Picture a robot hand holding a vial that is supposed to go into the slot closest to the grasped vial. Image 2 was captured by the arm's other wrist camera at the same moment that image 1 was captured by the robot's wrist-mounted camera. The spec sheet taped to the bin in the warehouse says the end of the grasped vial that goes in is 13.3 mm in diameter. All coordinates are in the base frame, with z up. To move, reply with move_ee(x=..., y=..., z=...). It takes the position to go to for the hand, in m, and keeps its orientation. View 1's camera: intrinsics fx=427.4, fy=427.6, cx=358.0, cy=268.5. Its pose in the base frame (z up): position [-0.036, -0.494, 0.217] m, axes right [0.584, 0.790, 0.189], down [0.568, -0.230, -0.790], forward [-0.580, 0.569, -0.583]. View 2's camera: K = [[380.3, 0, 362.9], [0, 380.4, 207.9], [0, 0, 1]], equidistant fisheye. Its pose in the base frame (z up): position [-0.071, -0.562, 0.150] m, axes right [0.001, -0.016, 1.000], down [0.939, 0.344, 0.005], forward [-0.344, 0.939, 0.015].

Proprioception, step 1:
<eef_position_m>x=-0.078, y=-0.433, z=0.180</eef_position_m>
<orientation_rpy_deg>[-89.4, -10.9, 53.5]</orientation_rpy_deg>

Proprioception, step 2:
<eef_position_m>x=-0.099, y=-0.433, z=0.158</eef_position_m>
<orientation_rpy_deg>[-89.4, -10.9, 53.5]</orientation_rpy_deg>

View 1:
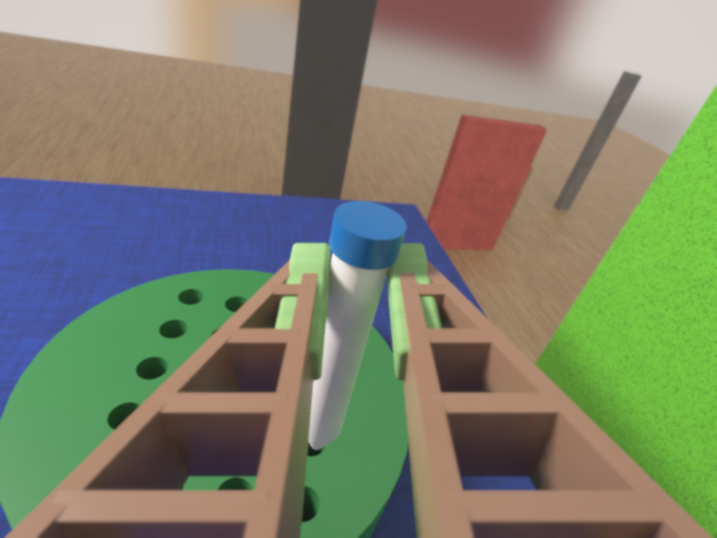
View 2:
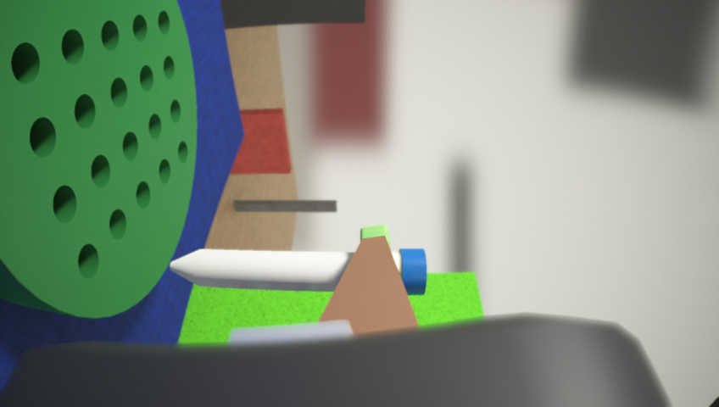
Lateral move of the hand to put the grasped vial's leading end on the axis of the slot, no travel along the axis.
move_ee(x=-0.098, y=-0.434, z=0.158)
